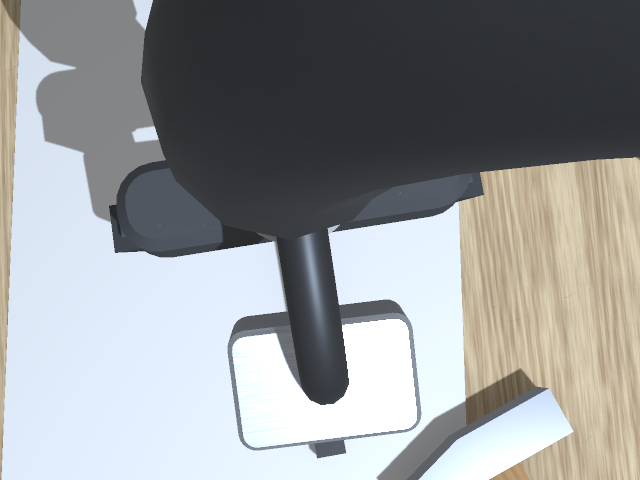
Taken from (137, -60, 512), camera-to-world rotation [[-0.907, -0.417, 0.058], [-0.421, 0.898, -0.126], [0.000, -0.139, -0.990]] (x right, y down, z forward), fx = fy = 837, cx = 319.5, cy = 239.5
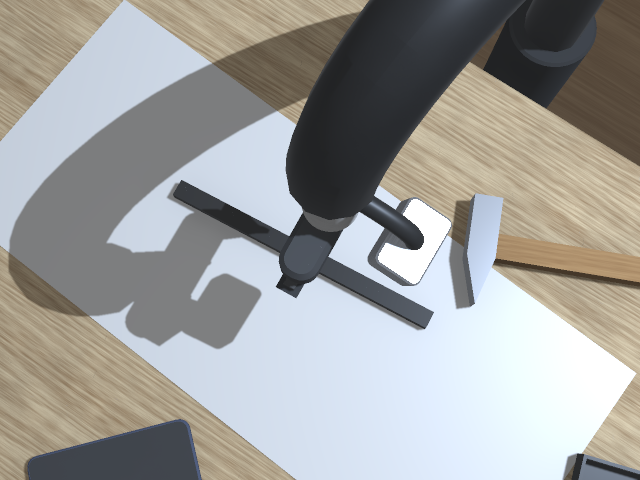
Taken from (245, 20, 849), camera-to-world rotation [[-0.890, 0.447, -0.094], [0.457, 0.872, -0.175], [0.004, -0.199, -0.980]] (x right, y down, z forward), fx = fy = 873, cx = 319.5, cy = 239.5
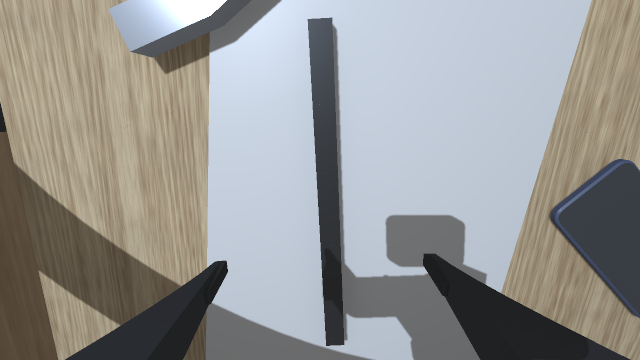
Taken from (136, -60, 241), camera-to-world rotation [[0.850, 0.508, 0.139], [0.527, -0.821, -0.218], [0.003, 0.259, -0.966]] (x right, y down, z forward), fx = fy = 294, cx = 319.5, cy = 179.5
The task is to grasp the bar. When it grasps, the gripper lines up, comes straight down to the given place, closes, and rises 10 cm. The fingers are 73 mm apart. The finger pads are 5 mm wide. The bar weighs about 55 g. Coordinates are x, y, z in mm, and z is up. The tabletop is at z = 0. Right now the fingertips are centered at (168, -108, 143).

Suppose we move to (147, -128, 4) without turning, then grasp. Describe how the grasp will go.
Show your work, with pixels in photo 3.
Open fingertips: (244, 181) and (331, 178)
Their height above the table: 4 mm
Way in: a finger hits the bar at (332, 183).
Answer: A finger hits the bar on the way in.

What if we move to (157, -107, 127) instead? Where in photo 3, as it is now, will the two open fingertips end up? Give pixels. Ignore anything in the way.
(215, 230) and (389, 223)

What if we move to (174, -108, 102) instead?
(261, 227) and (404, 222)

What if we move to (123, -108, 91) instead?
(181, 172) and (320, 166)

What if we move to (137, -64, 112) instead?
(232, 115) and (402, 108)
